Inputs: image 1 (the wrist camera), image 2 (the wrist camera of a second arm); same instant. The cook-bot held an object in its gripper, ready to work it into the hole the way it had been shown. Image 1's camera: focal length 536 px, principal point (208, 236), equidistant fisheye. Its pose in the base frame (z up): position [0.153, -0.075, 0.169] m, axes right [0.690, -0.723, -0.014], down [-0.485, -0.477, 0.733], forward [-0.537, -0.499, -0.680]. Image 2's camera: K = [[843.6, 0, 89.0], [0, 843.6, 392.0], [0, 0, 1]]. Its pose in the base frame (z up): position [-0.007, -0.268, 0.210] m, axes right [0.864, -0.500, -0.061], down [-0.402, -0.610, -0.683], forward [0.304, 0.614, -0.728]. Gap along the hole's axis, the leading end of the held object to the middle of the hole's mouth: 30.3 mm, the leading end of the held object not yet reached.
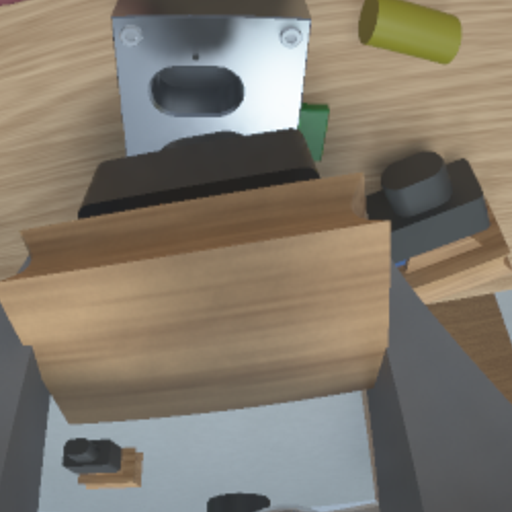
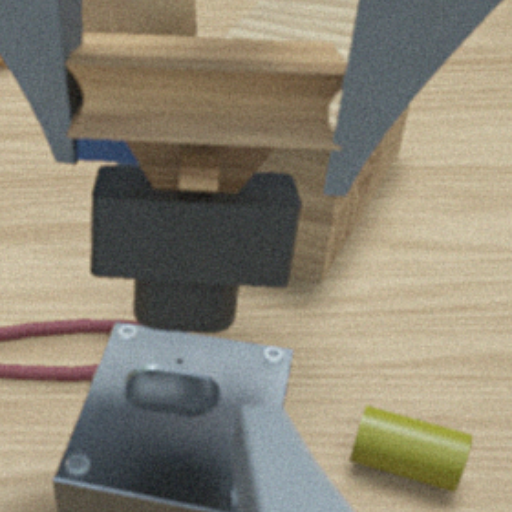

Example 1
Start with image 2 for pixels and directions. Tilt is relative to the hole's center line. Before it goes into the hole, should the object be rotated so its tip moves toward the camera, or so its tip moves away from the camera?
It should be rotated so its tip moves away from the camera.

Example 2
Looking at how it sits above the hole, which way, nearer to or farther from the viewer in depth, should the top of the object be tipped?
Toward the viewer

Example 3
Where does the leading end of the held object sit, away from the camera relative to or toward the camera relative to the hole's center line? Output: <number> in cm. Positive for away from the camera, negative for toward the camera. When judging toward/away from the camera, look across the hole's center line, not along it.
-0.27

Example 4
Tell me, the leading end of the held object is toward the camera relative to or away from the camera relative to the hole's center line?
Toward

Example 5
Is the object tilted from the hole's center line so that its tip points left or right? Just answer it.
Left

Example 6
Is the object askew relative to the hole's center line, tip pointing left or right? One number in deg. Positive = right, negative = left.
-3

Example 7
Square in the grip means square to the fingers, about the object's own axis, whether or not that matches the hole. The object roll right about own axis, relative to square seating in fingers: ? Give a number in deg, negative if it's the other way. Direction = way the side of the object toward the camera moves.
11

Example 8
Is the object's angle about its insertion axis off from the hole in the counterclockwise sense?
Yes.

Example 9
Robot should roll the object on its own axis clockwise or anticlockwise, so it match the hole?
clockwise
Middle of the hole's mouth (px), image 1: (196, 92)
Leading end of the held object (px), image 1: (206, 161)
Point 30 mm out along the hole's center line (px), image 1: (192, 154)
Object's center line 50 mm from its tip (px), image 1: (204, 282)
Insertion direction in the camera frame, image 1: [0.01, -0.73, 0.68]
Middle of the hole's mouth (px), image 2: (170, 390)
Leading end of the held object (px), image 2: (183, 318)
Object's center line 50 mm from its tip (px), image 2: (200, 123)
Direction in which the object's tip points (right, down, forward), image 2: [-0.02, 0.84, 0.55]
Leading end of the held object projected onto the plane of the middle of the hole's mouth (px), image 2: (181, 397)
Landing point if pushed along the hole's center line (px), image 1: (208, 98)
